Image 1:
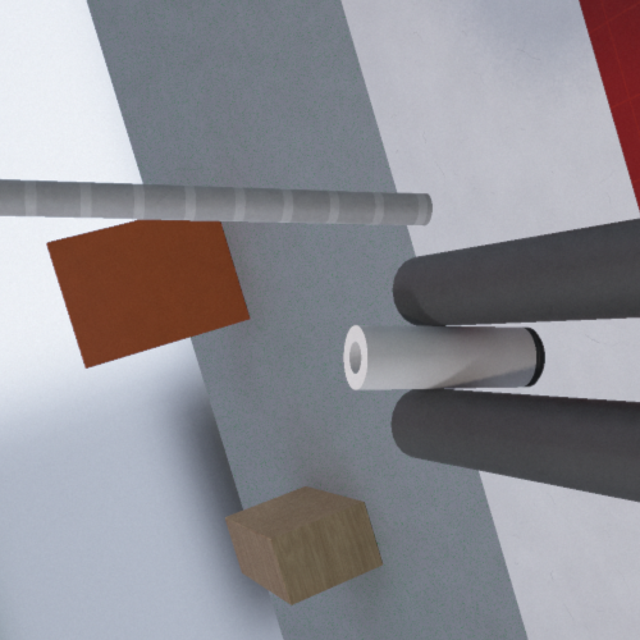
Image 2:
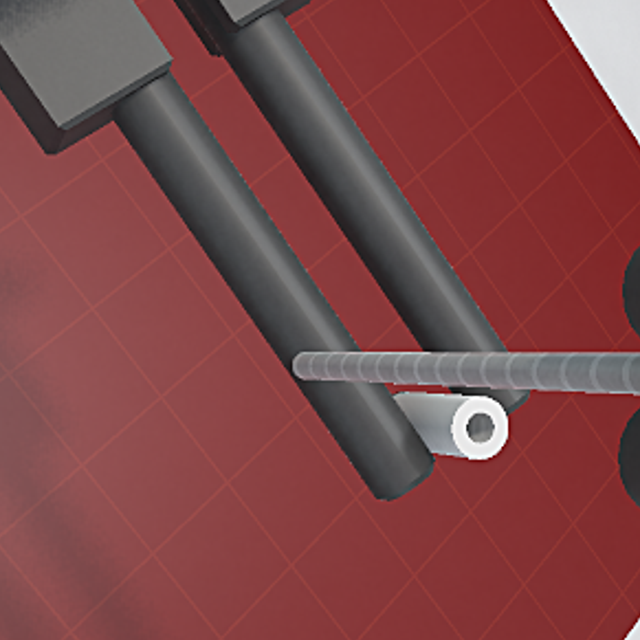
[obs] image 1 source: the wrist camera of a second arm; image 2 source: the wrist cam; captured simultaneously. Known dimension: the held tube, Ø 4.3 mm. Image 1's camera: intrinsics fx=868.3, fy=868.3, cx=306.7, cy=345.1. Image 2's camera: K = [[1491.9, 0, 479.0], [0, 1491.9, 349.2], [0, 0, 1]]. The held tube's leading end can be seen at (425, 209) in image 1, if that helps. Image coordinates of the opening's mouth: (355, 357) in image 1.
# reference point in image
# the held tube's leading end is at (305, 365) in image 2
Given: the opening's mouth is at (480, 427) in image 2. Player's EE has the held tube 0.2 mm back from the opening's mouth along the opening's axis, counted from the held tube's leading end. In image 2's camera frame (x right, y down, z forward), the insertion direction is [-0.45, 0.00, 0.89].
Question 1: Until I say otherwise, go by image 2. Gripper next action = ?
Shift the held tube 8 mm down in the image and 32 mm farther from the camera. Then guide it straight in.
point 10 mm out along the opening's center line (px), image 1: (297, 357)
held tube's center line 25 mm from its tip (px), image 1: (246, 204)
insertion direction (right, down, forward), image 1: [0.95, 0.00, 0.32]
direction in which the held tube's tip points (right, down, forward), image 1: [0.95, -0.02, 0.30]
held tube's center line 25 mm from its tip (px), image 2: (368, 367)
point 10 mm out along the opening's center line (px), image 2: (507, 430)
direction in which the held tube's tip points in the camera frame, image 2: [-0.47, 0.00, 0.88]
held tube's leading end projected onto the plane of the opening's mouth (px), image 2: (304, 365)
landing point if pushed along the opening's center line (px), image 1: (426, 209)
